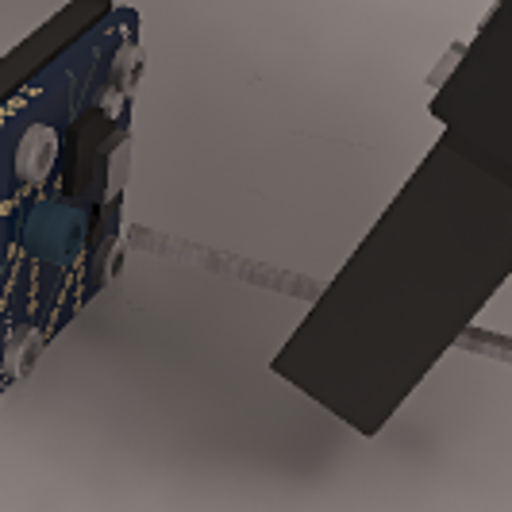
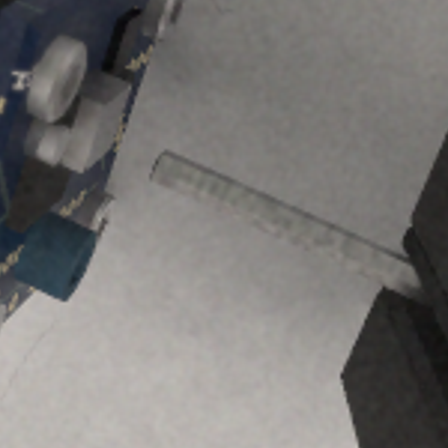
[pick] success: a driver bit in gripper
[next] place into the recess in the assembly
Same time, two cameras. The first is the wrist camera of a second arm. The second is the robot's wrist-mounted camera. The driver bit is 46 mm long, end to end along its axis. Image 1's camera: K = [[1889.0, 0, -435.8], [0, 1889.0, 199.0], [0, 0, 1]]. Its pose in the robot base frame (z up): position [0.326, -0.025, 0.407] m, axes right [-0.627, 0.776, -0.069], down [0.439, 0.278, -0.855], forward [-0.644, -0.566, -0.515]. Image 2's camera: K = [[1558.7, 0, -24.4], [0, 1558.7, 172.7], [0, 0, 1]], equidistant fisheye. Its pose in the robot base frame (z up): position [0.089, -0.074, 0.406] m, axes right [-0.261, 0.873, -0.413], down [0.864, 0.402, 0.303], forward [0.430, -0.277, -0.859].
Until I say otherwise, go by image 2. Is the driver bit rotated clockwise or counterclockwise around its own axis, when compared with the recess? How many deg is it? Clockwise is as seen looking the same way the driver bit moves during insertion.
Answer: Hard to tell from this view: probably between 22 deg clockwise and 12 deg counterclockwise. A closer look or another angle would help.
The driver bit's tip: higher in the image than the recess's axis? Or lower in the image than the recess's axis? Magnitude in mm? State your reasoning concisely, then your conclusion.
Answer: Tip at (157, 164), recess at (79, 266)
Gap along the axis ≈ 2.6 mm
Pushed straight in, it lands at (129, 152)
Its miss has a component of 125.2 px toward the top of the picture
Scale that way ≈ 11.5 px/mm
Offset = 125.2 / 11.5 = 10.9 mm
Answer: higher, 10.9 mm
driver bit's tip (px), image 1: (131, 234)
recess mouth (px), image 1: (73, 239)
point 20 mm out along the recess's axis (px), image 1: (244, 292)
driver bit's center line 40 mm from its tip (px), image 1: (487, 343)
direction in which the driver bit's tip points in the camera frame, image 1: [-0.78, -0.28, 0.57]
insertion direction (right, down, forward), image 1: [-0.78, -0.28, 0.57]
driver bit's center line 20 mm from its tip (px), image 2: (368, 259)
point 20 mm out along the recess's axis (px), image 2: (287, 363)
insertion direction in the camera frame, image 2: [-0.87, -0.40, 0.28]
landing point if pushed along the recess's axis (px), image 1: (110, 228)
